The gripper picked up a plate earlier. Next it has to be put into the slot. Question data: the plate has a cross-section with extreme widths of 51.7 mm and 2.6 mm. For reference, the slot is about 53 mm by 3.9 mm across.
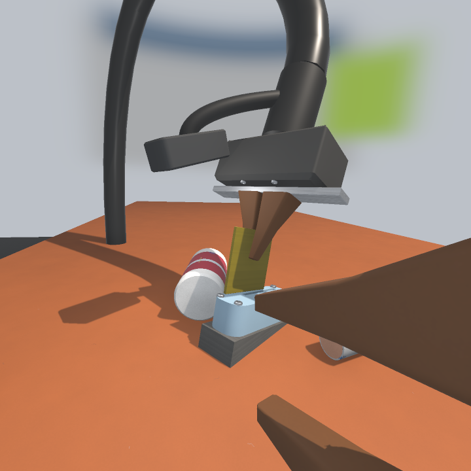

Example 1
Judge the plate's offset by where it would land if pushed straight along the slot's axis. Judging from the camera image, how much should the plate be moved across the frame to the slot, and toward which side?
13.9 mm toward the right
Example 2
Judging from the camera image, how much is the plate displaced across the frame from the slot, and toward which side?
13.9 mm toward the left
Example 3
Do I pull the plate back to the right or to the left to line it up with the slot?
right
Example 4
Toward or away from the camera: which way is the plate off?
Toward the camera
